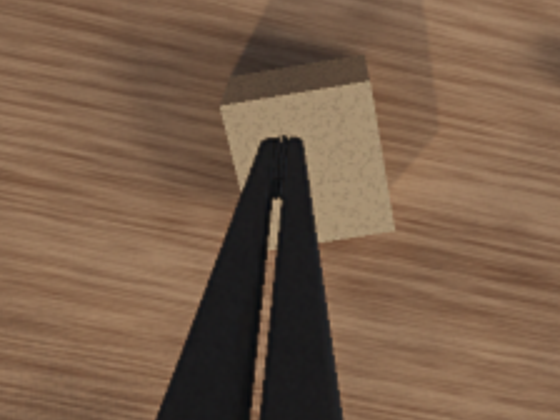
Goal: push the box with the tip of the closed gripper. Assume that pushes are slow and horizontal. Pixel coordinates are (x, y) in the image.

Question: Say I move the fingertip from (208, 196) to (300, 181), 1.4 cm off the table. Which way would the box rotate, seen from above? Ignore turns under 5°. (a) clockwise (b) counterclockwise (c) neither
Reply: b
